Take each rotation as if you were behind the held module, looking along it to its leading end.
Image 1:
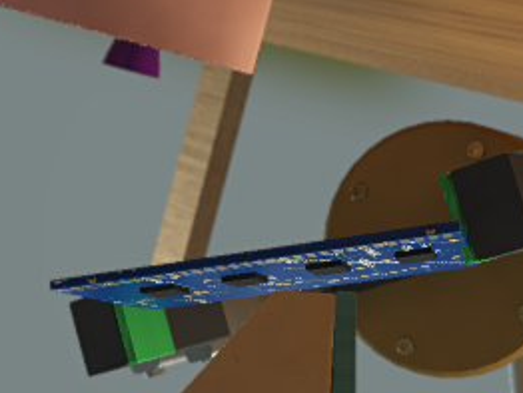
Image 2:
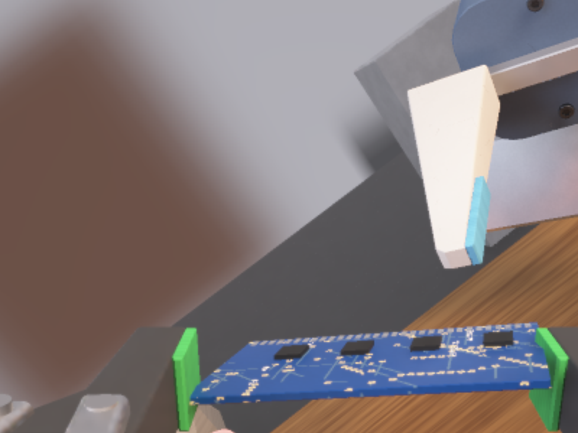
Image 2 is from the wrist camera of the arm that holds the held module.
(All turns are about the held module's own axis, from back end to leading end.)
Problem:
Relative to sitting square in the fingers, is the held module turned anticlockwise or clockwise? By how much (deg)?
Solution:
7° anticlockwise
